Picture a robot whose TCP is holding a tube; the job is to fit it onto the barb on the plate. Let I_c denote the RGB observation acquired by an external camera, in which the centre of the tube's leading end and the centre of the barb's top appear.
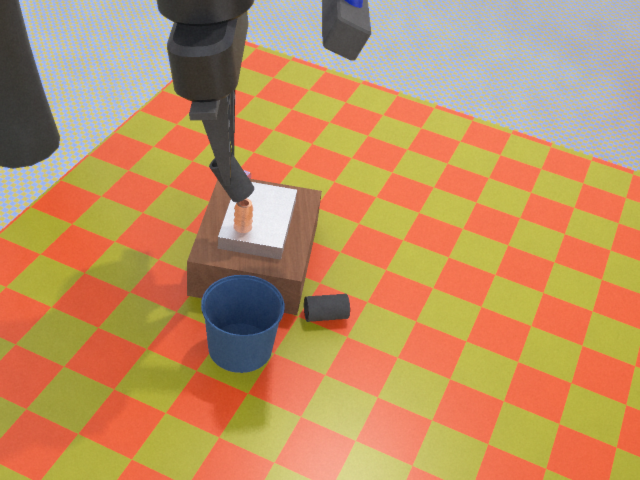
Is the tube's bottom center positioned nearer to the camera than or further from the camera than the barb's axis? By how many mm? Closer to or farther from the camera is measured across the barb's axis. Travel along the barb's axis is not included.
further, 1.1 mm
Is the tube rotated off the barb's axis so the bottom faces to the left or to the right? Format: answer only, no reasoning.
right
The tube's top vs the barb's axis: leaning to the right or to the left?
left
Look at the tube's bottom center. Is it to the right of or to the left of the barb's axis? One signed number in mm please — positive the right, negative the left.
-1.1
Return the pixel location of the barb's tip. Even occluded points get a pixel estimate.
(244, 202)
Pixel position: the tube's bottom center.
(243, 193)
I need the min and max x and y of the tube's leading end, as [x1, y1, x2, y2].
[232, 185, 254, 202]
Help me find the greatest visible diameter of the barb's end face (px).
15 px
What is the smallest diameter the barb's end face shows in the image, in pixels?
10 px
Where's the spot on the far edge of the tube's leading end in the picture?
(244, 186)
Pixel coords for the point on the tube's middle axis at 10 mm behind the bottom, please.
(236, 183)
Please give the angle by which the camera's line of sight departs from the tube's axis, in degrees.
64 deg
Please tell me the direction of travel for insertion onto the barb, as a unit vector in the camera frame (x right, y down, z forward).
[-0.10, 0.73, 0.68]
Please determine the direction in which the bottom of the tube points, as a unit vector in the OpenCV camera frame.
[0.46, 0.72, 0.52]
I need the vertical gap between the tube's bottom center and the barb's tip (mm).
8.0 mm
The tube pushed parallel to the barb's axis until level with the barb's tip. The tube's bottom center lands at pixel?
(242, 201)
